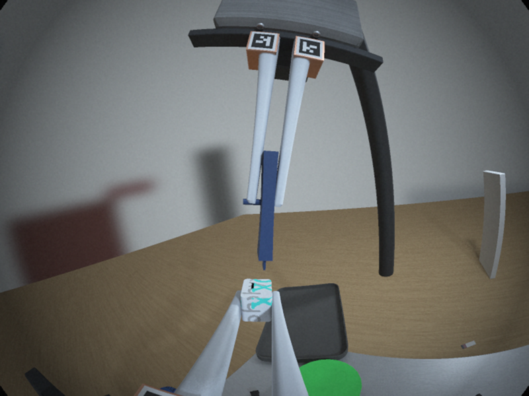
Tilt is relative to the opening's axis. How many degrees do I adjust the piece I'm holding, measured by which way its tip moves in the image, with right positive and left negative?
2.7°
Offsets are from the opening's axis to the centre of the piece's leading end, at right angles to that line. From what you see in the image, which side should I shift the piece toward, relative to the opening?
The left
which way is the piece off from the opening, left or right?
right
